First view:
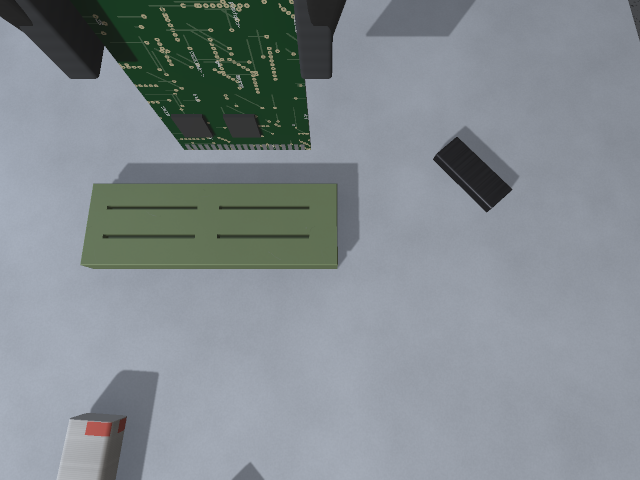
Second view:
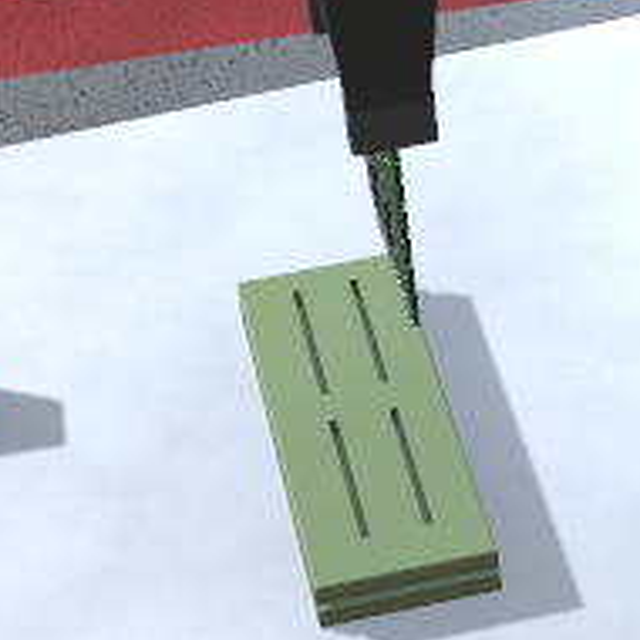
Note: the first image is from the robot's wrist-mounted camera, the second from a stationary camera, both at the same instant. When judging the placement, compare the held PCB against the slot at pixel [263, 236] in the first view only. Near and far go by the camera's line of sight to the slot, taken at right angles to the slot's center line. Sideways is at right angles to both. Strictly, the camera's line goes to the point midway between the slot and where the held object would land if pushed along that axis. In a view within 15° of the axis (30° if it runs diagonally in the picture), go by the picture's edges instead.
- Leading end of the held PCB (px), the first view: [247, 148]
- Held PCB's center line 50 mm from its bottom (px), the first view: [196, 27]
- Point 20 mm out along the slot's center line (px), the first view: [254, 223]
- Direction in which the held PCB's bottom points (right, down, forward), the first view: [0.00, 0.25, 0.97]
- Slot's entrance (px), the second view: [348, 477]
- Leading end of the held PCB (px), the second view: [397, 269]
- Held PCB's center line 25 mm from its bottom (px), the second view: [384, 167]
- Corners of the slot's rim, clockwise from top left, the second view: [328, 421], [337, 419], [370, 536], [361, 538]
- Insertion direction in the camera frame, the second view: [0.08, 0.85, 0.52]
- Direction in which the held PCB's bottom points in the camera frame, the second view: [0.08, 0.85, 0.52]
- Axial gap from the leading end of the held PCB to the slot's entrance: 52 mm
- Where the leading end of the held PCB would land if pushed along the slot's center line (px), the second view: [422, 471]
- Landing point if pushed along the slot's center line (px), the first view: [271, 203]

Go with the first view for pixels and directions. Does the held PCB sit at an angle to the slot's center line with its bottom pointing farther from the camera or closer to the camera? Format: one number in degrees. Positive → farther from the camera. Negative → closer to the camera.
0.0

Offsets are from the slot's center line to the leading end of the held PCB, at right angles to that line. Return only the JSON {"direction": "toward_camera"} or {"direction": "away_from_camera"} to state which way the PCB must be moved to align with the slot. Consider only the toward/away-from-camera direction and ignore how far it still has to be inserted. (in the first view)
{"direction": "toward_camera"}

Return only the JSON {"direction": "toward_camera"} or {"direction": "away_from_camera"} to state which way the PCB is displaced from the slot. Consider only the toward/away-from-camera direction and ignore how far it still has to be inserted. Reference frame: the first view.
{"direction": "away_from_camera"}
